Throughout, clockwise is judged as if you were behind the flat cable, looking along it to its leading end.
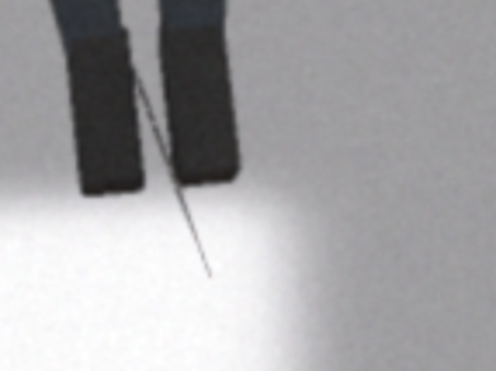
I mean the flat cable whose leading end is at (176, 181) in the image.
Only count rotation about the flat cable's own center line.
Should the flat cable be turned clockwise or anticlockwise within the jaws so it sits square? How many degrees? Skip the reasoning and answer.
15° anticlockwise
